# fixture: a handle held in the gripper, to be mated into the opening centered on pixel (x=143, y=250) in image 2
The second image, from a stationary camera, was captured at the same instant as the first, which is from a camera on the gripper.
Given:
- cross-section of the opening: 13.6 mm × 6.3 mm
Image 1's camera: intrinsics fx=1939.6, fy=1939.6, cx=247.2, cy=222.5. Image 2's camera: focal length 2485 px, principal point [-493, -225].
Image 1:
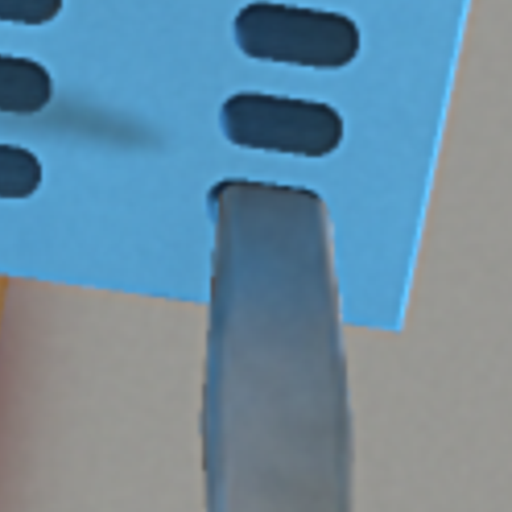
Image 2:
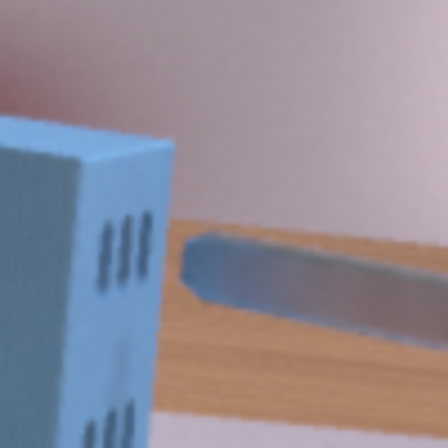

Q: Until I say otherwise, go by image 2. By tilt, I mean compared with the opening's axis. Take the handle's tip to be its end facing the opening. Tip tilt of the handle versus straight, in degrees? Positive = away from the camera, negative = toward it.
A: +6°

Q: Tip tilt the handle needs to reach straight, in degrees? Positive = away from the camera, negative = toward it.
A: -6°

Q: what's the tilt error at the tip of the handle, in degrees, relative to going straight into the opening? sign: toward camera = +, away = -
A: -6°

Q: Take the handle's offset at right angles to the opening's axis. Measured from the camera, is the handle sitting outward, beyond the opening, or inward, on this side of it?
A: Inward

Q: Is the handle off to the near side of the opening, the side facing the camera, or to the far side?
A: near

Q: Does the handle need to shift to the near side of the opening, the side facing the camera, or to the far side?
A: far
